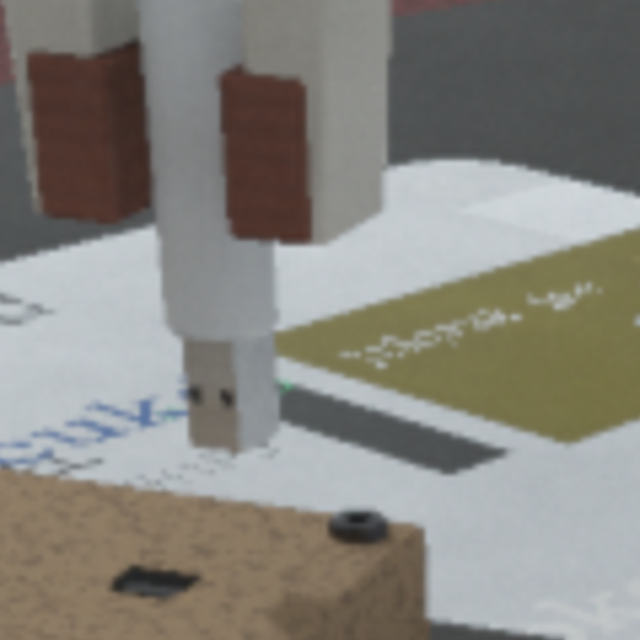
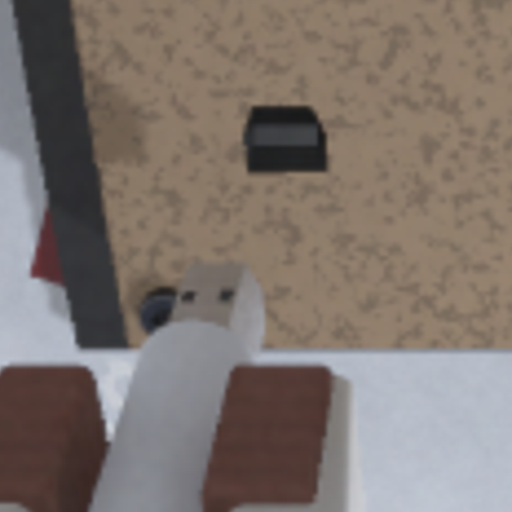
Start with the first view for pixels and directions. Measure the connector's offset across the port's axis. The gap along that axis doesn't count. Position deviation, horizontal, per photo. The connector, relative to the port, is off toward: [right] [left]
Right
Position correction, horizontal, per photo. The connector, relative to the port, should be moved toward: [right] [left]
Left
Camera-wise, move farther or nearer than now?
Nearer
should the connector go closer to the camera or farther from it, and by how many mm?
closer to the camera, 6.2 mm
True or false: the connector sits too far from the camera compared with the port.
True
